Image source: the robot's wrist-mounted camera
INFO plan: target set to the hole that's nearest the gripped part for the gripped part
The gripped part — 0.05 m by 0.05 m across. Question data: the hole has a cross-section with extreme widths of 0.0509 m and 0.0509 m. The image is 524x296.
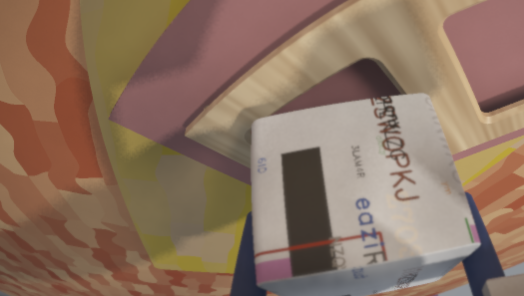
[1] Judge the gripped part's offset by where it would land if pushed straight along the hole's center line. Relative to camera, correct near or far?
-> Far
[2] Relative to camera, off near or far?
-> Near
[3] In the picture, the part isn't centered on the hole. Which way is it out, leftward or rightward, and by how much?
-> Leftward, 0.7 mm
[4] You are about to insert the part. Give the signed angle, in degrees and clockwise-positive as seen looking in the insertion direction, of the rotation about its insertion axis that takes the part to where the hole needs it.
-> -31°
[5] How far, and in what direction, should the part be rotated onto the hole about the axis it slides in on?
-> 31 degrees counterclockwise
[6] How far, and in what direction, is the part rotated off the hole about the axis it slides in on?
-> 31 degrees clockwise
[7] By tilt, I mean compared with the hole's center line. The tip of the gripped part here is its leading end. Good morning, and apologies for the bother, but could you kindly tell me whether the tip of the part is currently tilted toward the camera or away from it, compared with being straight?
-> Toward
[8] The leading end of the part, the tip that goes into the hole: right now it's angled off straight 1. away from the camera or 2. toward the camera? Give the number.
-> 2
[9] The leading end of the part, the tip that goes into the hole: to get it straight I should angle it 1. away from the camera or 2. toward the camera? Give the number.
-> 1
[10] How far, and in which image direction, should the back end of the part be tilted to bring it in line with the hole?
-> 3° to the left
